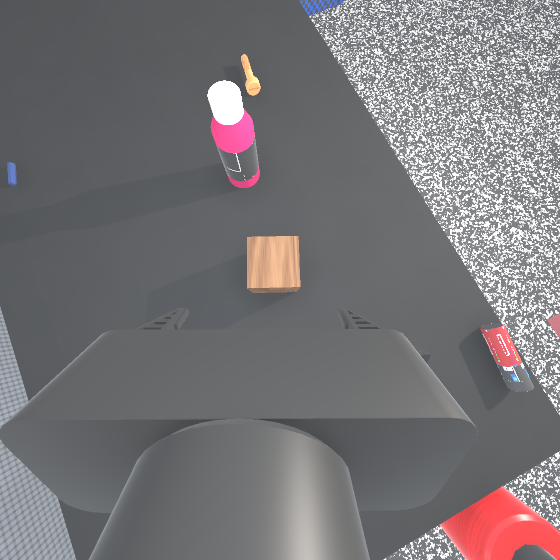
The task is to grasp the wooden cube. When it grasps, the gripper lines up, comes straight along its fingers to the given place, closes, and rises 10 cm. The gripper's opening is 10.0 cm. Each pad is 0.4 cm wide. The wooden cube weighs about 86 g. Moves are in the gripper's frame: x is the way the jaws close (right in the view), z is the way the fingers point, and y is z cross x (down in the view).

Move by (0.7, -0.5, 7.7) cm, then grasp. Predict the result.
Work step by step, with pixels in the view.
Open fingertips: (224, 261) and (325, 261)
Their height above the table: 5.5 cm
Way in: clear.
Between the pads: nothing. They close 0.2 cm short of it.
Answer: The fingers miss it, and close on air.

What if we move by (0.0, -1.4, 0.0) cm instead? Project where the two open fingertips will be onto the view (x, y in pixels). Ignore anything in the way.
(183, 291) and (339, 291)

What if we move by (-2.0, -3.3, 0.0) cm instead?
(144, 265) and (310, 265)

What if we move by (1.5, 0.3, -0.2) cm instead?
(210, 315) and (359, 315)

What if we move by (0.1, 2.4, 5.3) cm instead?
(215, 299) and (321, 299)

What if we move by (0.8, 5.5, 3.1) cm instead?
(221, 341) and (331, 341)

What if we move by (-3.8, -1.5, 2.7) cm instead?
(147, 274) and (281, 274)

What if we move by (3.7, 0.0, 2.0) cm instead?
(247, 295) and (379, 295)

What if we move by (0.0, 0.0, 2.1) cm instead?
(198, 294) and (330, 294)
